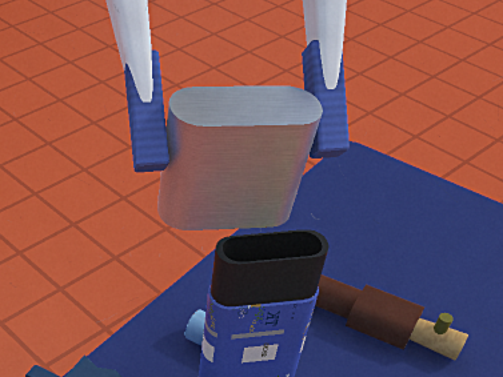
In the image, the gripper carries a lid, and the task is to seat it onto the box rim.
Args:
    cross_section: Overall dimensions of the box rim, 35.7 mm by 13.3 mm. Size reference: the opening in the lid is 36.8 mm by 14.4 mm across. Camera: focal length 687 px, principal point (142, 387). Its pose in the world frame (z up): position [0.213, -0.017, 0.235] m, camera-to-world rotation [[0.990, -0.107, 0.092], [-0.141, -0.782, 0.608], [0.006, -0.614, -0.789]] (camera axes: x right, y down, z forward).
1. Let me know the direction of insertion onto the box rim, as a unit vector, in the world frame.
[0.00, 0.00, -1.00]

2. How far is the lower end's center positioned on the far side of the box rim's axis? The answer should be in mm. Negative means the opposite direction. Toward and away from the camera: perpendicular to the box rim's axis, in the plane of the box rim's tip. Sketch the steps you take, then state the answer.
Lower end at (224, 209), box rim at (272, 246)
Gap along the axis ≈ 15.4 mm
Pushed straight on, it lands at (219, 250)
Its miss has a component of 11.1 px to the near side
Scale that way ≈ 2.11 px/mm
Offset = 11.1 / 2.11 = 5.3 mm
Answer: -5.3

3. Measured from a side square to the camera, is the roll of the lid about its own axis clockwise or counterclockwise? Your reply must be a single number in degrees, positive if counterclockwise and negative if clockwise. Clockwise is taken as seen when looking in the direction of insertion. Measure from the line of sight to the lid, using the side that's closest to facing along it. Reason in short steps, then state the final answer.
Across its lower end, its midline runs from (157, 212) to (288, 207)
Square to the camera, that would run from (158, 196) to (290, 222)
So it's rolled about 20° counterclockwise
Answer: 20

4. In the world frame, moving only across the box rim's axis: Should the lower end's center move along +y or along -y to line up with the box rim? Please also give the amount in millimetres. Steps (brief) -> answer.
Move right ≈ 16.1 mm, along [0.94, -0.33, 0.00]
Move to the far side ≈ 5.2 mm, along [0.33, 0.94, 0.00]
y: 16.1 × -0.33 + 5.2 × 0.94 = -0.4 mm
Answer: 0.4 mm -y

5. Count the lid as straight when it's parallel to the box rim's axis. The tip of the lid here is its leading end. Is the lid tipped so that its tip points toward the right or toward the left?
Its tip points toward the left.

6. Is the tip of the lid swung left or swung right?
It's swung left.

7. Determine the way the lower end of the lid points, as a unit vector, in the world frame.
[-0.06, 0.06, -1.00]
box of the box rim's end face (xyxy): [215, 229, 328, 264]
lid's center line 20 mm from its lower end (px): (236, 151)
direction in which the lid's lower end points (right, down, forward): [-0.07, 0.57, 0.82]
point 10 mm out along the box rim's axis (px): (277, 220)
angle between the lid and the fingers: 51°
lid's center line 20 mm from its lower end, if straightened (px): (231, 149)
